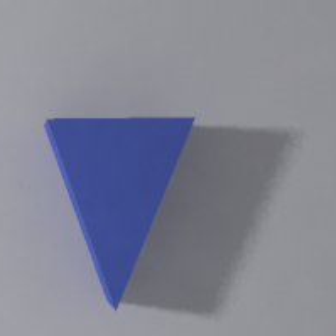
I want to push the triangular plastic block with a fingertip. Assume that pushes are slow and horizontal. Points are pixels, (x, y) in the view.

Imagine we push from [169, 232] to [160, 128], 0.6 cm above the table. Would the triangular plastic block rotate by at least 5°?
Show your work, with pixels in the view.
In the view, it goes mostly up.
The center of mass is at [114, 185].
The push's line passes right of the center of mass.
Pushing up, right of the center of mass, turns it counterclockwise.
Answer: Yes.
